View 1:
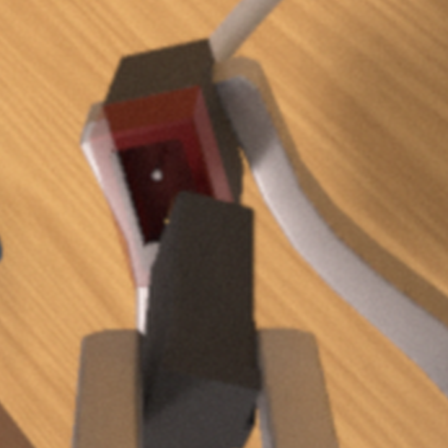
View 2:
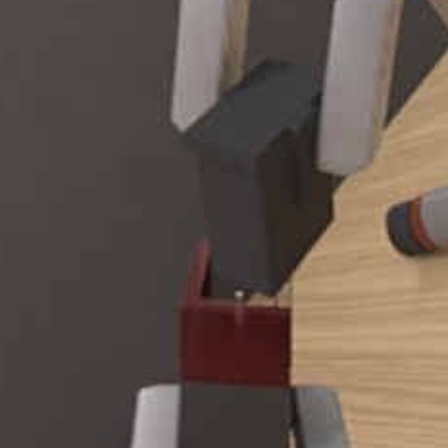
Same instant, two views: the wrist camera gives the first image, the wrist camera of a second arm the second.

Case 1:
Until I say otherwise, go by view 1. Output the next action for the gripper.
Swing the held piece's tail end 5° left and 21° closer to the camera, pivoting on its leading end. Roll it 31° counterclockwise, as seen from its tail end. Shift the held piece 4.9 mm left. Then guide it straight in.
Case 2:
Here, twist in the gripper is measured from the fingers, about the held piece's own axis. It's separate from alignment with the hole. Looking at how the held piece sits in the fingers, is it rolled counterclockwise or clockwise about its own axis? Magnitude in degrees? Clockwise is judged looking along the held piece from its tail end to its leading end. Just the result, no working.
Clockwise, 14°
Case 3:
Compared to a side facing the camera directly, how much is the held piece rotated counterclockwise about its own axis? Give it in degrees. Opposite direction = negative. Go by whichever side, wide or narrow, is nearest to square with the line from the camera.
-12
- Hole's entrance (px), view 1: (162,206)
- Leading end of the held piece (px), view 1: (201,240)
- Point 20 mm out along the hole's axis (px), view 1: (138,317)
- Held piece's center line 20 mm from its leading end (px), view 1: (190,427)
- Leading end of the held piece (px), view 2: (275,244)
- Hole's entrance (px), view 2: (240,270)
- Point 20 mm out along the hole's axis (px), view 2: (241,111)
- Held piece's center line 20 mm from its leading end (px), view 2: (261,104)
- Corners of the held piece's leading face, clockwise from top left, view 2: (277,195), (337,217), (273,302), (210,273)
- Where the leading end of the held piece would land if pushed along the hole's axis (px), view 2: (275,281)
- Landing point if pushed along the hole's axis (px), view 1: (204,218)
